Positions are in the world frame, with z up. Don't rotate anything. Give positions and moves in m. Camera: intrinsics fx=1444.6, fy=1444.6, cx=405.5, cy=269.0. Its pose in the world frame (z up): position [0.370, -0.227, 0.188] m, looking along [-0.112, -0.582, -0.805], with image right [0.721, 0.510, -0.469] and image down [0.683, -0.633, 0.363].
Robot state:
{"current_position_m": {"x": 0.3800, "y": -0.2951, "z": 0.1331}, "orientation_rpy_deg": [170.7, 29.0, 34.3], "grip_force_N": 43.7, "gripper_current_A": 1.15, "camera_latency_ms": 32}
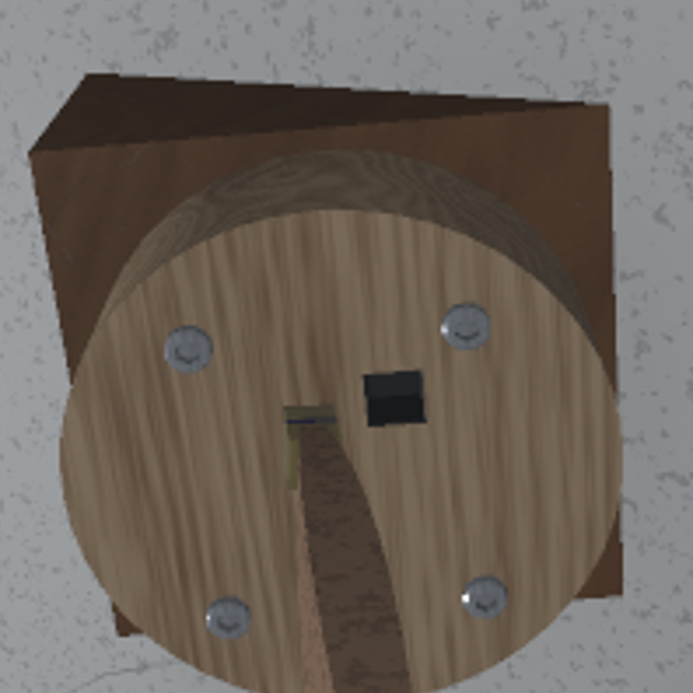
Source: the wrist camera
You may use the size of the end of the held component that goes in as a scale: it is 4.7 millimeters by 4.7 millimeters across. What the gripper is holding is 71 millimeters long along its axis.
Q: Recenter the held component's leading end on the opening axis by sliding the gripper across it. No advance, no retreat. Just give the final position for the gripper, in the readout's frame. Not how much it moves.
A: {"x": 0.3855, "y": -0.2903, "z": 0.1290}
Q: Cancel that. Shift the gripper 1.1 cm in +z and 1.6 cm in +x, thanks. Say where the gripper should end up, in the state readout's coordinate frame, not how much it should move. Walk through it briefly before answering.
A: Now at {"x": 0.3800, "y": -0.2951, "z": 0.1331}
Move by {"x": 0.0160, "y": 0.0000, "z": 0.0110}
x: 0.3800 + 0.0160 = 0.3960
y: -0.2951 + 0.0000 = -0.2951
z: 0.1331 + 0.0110 = 0.1441
Answer: {"x": 0.3960, "y": -0.2951, "z": 0.1441}
